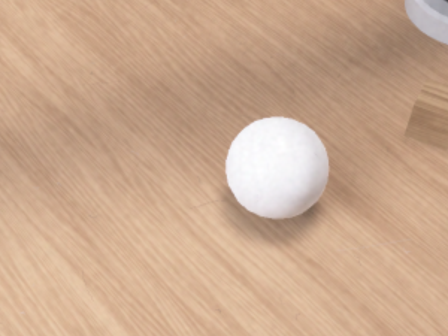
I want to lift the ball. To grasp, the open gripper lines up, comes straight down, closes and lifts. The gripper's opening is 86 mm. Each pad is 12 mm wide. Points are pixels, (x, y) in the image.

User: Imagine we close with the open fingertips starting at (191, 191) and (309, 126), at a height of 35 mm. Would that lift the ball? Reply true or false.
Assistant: true
